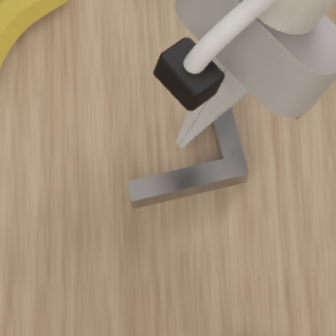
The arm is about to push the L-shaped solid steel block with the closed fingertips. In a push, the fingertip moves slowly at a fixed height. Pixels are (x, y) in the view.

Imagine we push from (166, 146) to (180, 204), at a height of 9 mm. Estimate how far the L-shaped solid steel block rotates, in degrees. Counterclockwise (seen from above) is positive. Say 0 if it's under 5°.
19

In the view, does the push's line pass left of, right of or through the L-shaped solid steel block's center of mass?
Left of it

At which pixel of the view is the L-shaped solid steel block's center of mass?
(202, 157)

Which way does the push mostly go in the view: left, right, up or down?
down
